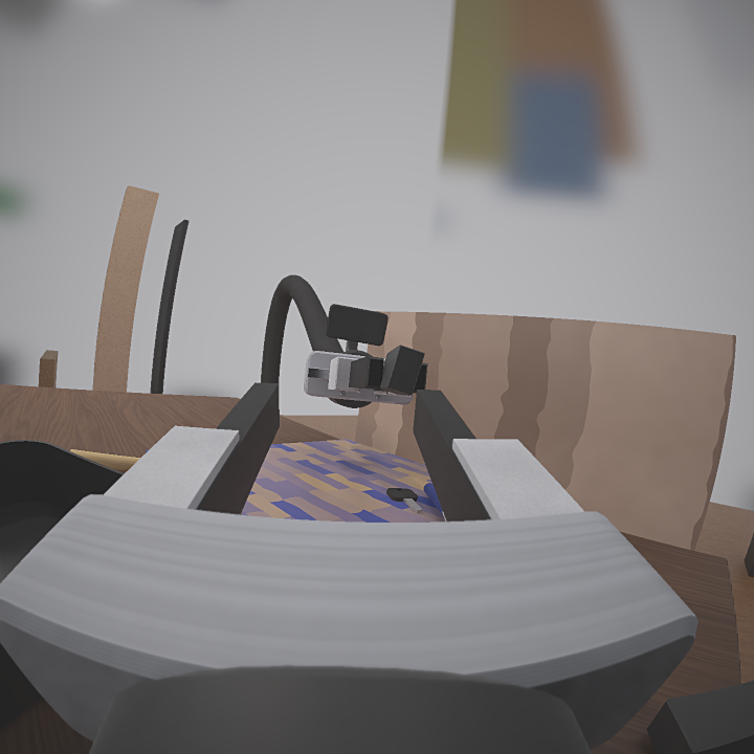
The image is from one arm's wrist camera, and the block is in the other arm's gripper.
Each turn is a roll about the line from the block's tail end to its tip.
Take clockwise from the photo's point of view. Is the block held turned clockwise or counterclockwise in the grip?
Clockwise

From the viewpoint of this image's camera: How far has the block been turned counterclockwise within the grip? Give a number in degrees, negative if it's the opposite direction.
-12

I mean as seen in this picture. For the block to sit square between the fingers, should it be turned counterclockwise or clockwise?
Counterclockwise

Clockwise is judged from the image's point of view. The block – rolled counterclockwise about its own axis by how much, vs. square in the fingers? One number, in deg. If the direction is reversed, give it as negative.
-12
